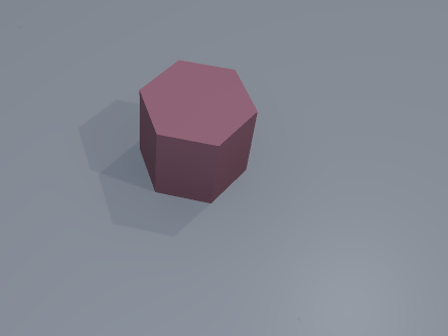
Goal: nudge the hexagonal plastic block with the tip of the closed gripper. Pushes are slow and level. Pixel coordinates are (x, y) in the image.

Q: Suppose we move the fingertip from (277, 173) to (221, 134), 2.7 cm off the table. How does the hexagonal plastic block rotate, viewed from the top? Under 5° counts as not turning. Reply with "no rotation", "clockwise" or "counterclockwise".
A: no rotation
